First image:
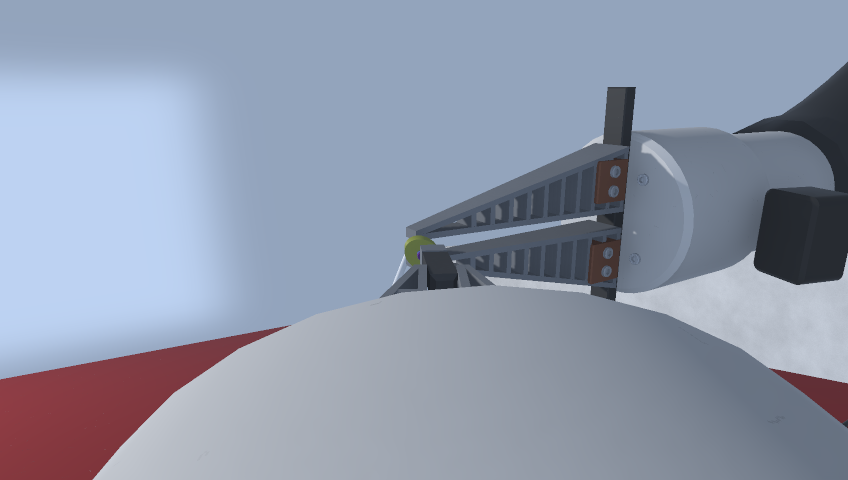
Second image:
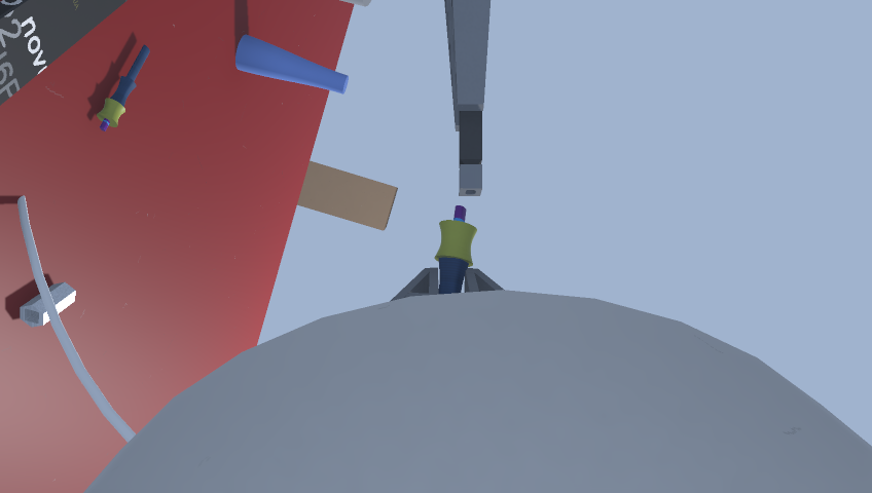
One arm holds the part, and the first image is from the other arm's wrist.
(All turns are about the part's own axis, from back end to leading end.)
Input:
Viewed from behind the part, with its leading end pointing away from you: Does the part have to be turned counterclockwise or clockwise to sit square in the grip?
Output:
clockwise

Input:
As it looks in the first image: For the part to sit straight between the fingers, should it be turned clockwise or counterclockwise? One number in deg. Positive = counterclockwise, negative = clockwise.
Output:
27
